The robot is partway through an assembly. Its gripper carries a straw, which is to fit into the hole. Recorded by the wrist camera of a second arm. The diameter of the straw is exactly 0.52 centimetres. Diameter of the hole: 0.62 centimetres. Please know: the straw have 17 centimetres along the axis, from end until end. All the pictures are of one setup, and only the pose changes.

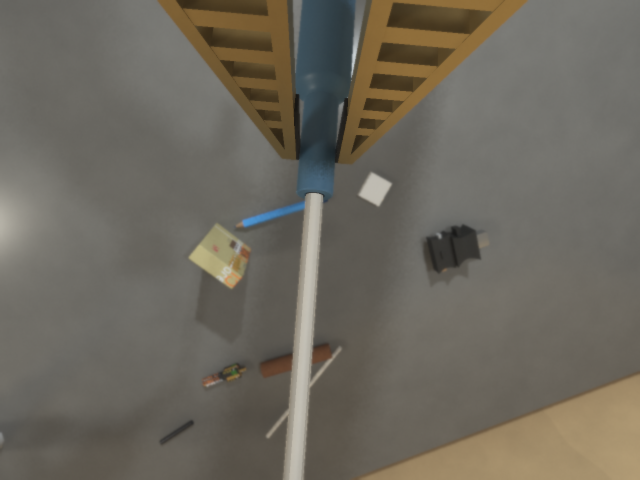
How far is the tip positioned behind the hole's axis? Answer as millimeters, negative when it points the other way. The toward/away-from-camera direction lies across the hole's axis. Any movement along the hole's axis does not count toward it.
0.0

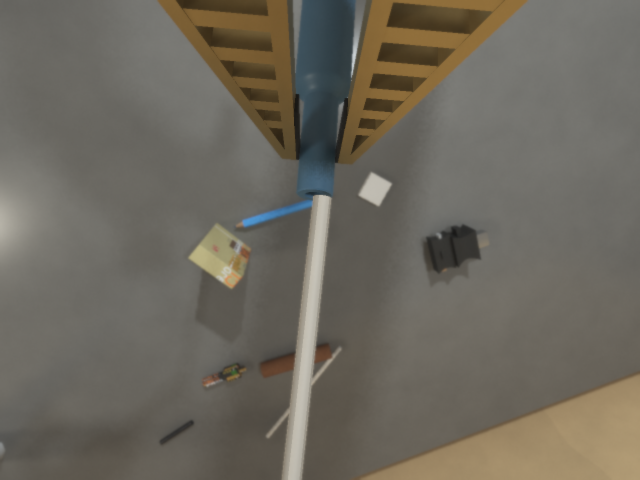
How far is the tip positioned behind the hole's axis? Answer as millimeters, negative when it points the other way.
-4.6

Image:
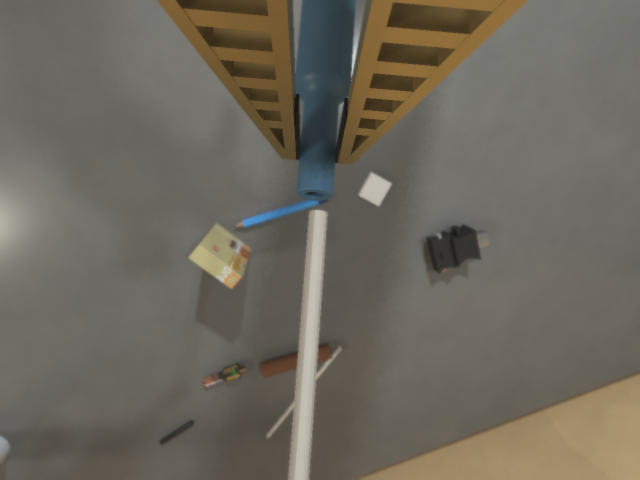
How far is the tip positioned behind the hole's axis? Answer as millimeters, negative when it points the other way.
-2.6

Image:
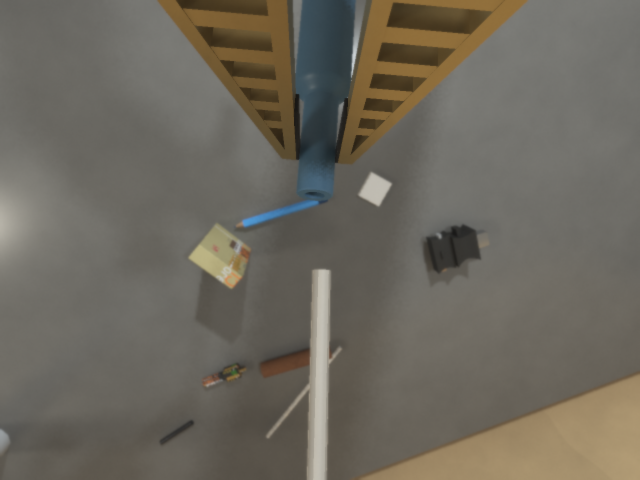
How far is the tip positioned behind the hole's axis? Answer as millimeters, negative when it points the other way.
0.4

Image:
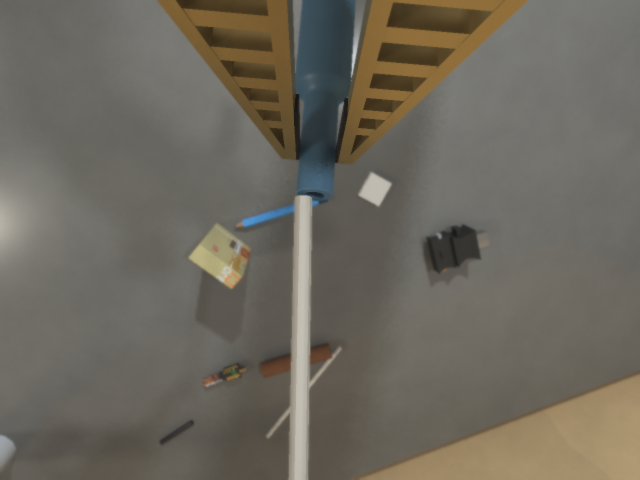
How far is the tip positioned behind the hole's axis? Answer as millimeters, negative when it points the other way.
1.3

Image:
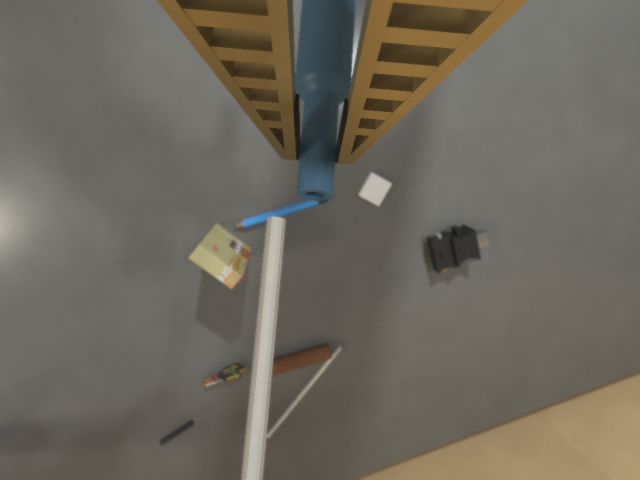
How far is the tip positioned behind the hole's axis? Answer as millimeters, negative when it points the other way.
-3.0

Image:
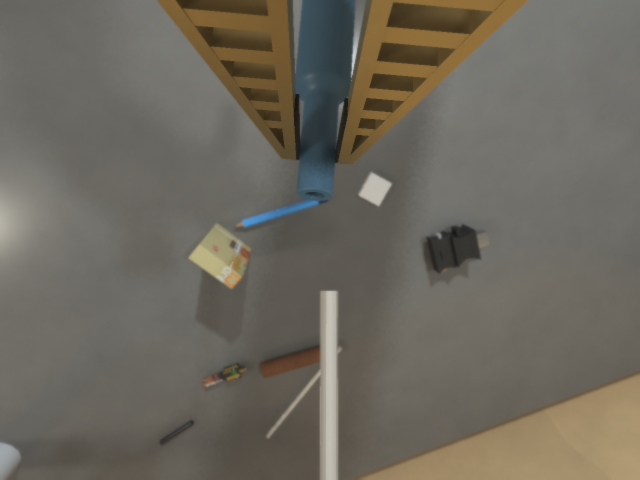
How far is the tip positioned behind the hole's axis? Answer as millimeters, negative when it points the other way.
8.0

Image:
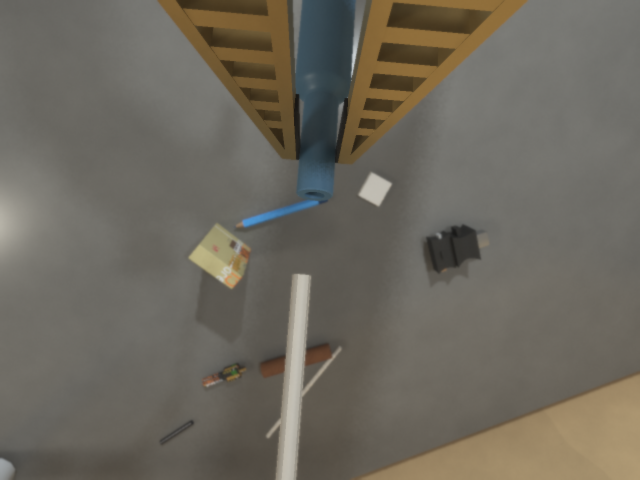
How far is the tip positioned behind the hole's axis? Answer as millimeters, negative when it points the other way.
-0.8
